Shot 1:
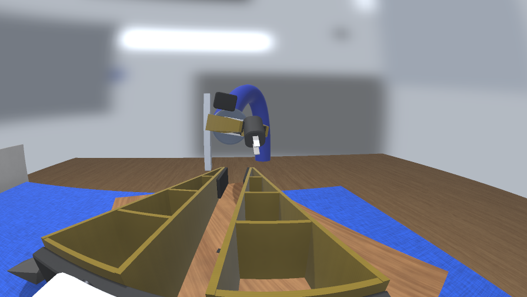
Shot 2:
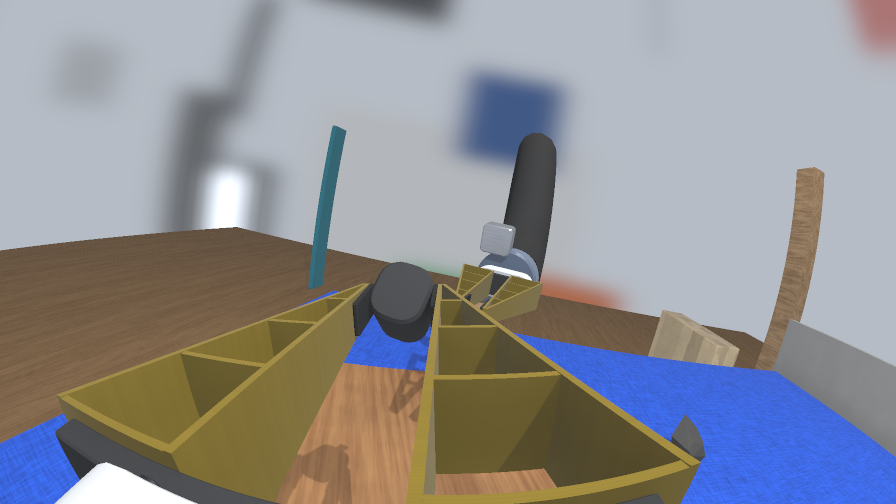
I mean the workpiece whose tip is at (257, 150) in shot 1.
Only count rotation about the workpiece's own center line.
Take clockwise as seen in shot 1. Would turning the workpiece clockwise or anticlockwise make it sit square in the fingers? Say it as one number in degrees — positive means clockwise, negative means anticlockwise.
19
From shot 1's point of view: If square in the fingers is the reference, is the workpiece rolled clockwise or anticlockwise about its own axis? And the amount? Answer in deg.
Anticlockwise, 19°
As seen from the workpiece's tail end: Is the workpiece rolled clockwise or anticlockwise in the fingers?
Clockwise
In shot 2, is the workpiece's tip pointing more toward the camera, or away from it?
Away
